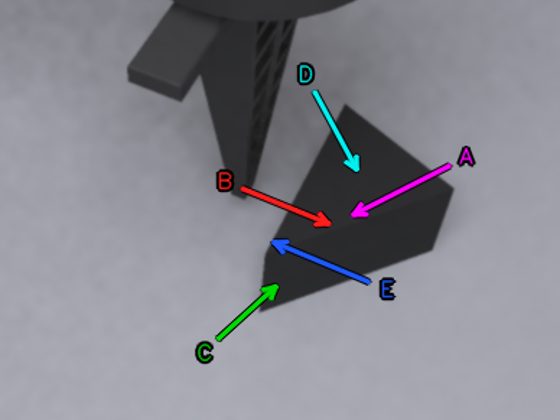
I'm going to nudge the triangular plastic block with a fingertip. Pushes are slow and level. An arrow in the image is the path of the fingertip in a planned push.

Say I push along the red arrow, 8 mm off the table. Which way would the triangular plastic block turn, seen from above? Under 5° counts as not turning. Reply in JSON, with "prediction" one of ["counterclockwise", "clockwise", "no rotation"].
{"prediction": "no rotation"}
